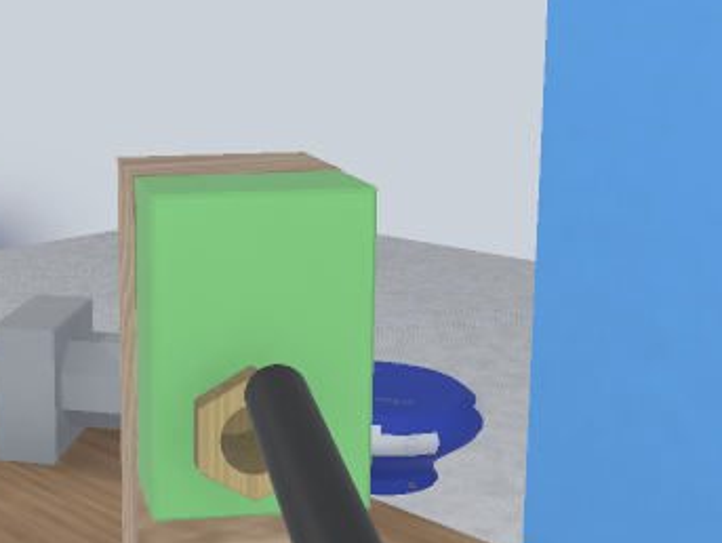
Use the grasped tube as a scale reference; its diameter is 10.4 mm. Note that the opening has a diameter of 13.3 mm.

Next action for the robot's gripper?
Tilt the grasped tube's tail end 5 degrees right and 4 degrees toward the top of the picture, pivoting on its leading end. Move the grasped tube 1 mm right and 14 mm toward the bottom of the picture. Then guide it straight in.

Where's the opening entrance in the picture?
[257, 439]

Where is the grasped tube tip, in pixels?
[276, 394]

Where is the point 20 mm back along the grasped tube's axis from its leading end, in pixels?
[297, 448]

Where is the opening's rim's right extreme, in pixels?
[293, 438]

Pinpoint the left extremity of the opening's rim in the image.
[220, 440]

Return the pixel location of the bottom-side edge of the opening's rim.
[256, 474]

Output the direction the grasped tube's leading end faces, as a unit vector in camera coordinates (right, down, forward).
[-0.02, -0.24, 0.97]

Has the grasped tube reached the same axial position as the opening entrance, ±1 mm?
no

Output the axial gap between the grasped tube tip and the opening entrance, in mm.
18

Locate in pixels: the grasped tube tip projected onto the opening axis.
[281, 478]

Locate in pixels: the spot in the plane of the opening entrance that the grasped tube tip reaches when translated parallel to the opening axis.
[251, 361]
